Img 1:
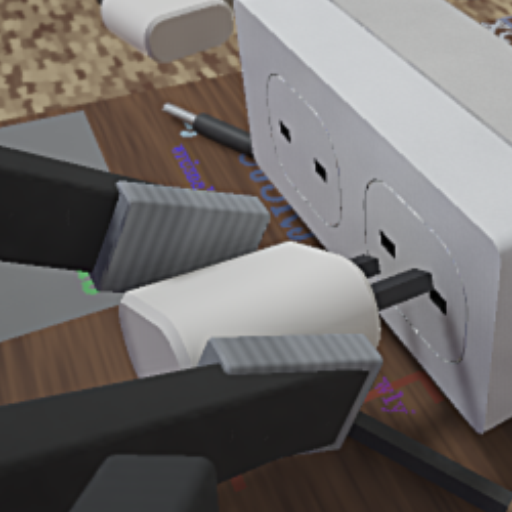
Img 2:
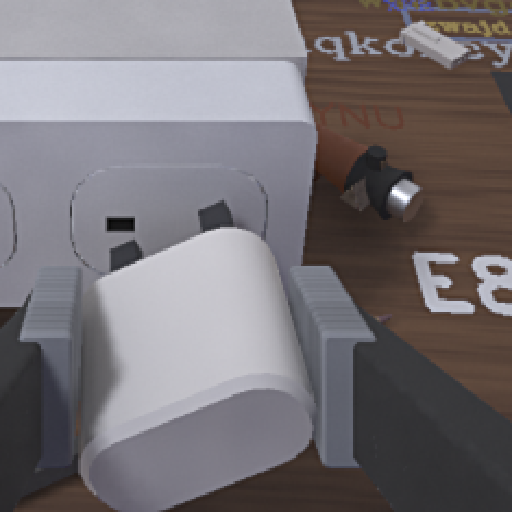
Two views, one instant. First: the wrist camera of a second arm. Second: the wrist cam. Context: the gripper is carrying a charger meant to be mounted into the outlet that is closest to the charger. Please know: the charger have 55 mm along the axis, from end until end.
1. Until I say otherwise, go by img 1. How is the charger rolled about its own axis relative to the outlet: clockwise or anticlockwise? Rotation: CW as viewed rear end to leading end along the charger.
anticlockwise
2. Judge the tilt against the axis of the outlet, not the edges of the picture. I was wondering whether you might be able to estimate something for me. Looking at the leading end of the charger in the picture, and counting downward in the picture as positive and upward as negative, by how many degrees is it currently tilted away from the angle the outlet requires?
+2°
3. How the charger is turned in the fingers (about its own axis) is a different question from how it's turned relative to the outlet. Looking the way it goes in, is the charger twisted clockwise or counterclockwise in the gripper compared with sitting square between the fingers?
It's twisted counterclockwise in the gripper.
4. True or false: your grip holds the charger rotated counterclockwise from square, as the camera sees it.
True
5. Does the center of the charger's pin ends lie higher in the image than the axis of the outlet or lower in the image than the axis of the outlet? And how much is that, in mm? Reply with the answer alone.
higher, 1 mm
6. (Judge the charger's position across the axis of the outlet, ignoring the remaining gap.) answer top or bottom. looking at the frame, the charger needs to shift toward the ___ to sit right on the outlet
bottom
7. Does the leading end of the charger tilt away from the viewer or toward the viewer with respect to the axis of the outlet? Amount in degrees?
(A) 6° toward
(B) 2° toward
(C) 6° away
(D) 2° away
C
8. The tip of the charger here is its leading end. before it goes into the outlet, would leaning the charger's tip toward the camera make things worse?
no
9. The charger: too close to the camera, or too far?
Too close
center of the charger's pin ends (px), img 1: (398, 270)
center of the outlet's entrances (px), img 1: (411, 271)
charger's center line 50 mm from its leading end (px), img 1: (178, 350)
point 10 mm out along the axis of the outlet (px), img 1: (373, 286)
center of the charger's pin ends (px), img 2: (169, 229)
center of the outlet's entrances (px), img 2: (168, 224)
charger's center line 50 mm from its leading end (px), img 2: (196, 427)
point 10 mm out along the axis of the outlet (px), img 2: (170, 258)
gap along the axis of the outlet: 4 mm
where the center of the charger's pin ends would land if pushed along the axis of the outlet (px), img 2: (169, 218)
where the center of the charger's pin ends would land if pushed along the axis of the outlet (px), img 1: (411, 264)
